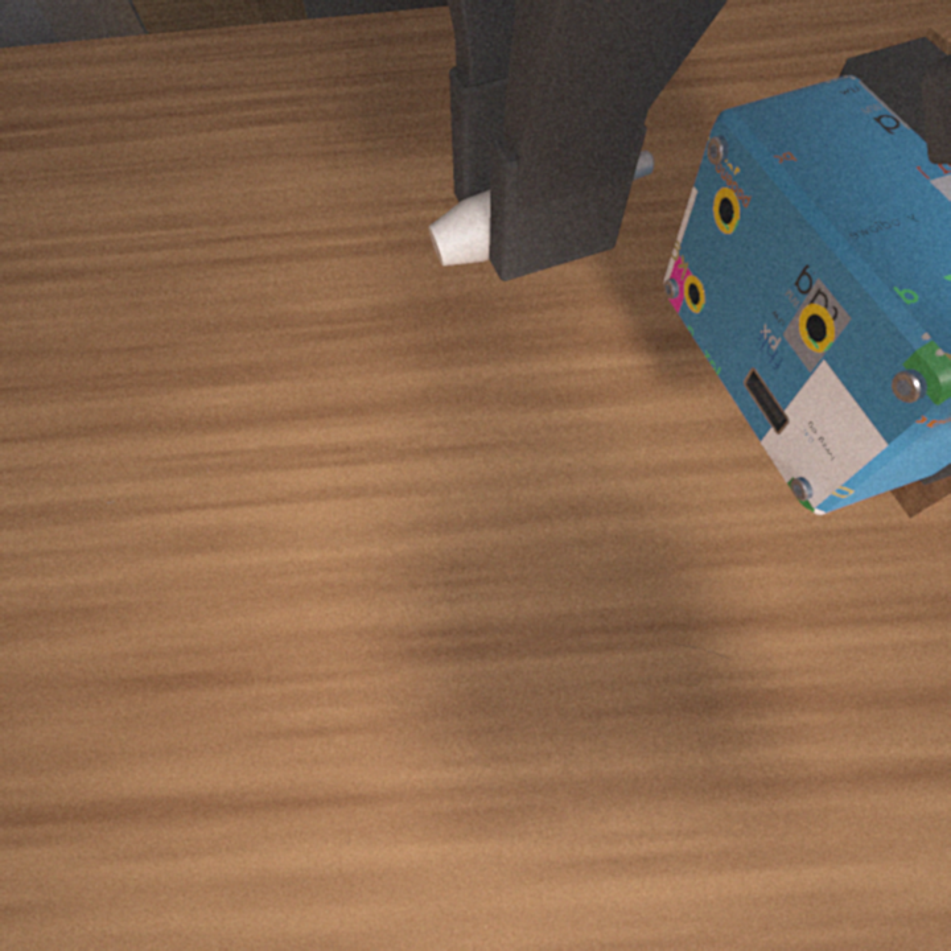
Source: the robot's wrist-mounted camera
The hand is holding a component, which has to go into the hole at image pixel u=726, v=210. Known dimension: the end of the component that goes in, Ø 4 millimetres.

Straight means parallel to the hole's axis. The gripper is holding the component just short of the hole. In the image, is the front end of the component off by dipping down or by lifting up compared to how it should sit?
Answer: up
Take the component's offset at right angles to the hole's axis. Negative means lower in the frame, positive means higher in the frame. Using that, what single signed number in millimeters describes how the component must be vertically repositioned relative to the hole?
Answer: -11.7 mm
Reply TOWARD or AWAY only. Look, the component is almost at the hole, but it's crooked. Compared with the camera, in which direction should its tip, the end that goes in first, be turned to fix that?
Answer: AWAY
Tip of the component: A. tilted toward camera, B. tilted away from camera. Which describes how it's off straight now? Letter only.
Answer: A
